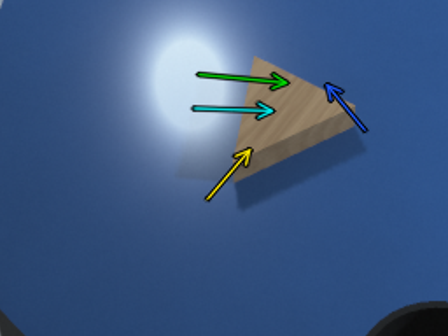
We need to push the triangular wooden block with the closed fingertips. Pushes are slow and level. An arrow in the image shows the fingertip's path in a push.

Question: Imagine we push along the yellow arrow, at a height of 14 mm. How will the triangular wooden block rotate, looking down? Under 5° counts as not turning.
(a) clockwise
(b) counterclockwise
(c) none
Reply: c
